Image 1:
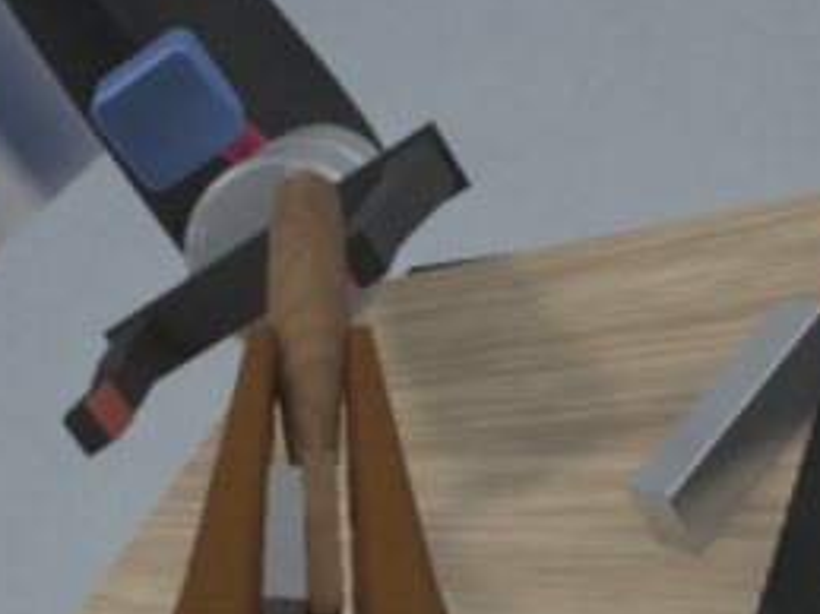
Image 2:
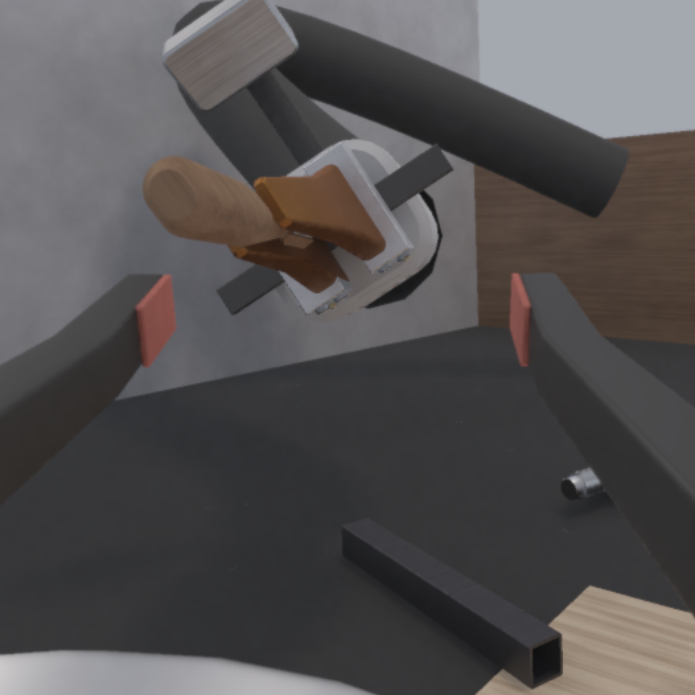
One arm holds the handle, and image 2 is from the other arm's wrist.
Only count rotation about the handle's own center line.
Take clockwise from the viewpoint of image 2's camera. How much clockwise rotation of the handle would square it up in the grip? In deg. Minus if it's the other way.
6.0
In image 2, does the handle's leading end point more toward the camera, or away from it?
Toward
